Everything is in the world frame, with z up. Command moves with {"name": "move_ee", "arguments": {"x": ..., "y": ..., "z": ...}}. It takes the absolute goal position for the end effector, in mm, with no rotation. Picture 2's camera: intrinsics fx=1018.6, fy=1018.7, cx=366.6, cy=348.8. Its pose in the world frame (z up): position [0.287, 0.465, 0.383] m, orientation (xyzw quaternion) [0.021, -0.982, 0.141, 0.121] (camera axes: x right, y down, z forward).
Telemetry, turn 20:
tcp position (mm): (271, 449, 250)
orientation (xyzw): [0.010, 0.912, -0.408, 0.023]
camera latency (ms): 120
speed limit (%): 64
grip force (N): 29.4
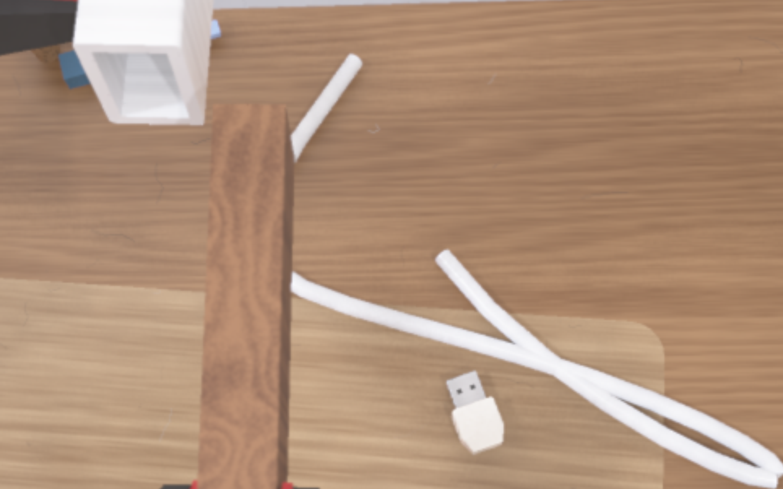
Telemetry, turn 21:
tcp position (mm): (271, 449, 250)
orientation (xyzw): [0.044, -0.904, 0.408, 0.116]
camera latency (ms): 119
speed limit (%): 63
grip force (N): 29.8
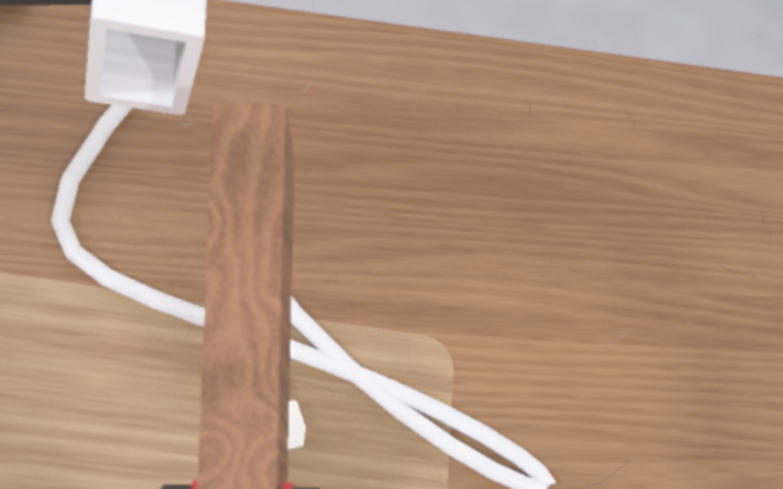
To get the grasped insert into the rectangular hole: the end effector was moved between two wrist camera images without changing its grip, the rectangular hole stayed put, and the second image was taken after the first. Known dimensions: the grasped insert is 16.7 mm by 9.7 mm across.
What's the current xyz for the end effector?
(271, 449, 250)
